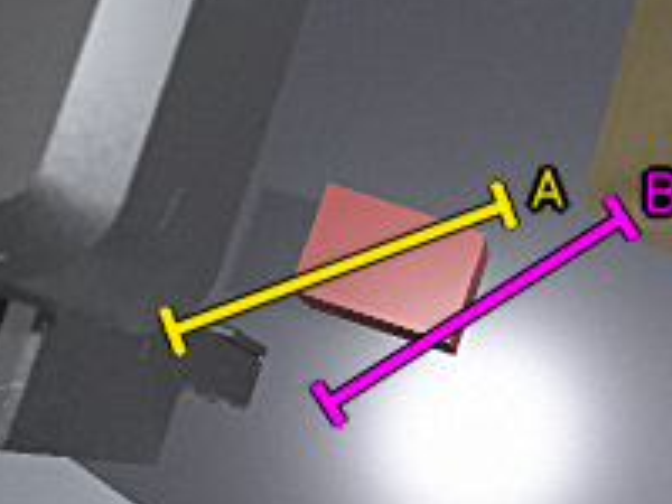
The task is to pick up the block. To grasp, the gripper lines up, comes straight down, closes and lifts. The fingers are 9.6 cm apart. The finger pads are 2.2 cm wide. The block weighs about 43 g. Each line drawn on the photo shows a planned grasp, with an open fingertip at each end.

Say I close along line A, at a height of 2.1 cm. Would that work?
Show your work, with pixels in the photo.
Open fingertips: [172, 330] and [504, 205]
Way in: clear.
The fingers overlap it by 1.5 cm from their tips.
Width at the pads: 5.2 cm
Once gripped, the pads press on it head-on.
Weight: about 43 g
Center of mass: [394, 272], 0.6 cm horizontally from the middle of where it's gripped
The pads can hold that.
Answer: Yes
